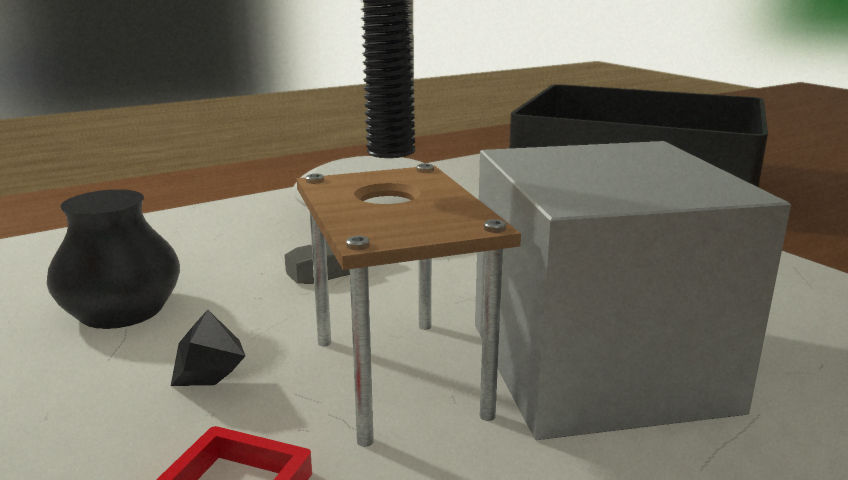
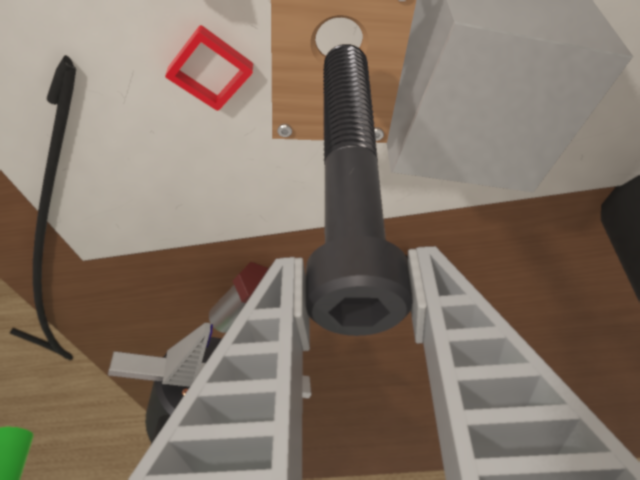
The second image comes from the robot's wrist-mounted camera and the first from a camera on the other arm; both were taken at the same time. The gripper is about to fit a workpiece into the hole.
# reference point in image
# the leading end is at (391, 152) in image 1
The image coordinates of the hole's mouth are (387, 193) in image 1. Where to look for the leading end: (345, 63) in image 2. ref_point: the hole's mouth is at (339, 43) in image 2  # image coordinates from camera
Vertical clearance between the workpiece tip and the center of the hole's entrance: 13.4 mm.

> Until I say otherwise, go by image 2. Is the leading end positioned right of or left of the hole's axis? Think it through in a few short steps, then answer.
Leading end at (345, 63), hole at (339, 43)
Gap along the axis ≈ 13.4 mm
Pushed straight in, it lands at (343, 43)
Its miss has a component of 4.2 px right
Scale that way ≈ 2.71 px/mm
Offset = 4.2 / 2.71 = 1.5 mm
Answer: right
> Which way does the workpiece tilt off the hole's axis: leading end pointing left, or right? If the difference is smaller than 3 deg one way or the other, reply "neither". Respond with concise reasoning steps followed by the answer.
Leading end at (345, 63)
50 mm back along its center line: (350, 158)
If it were straight, that would be at (353, 158)
The difference has a component of 3.0 px left
At about 3.42 px/mm, that's 3.0 / 3.42 = 0.9 mm
Its back end leans asin(0.9 / 50) = 1° that way, so its leading end points right
Answer: neither
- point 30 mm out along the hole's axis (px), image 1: (385, 100)
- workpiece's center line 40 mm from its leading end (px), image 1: (386, 20)
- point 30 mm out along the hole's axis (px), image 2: (343, 91)
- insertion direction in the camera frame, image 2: [-0.02, -0.77, 0.64]
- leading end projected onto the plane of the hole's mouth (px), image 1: (391, 192)
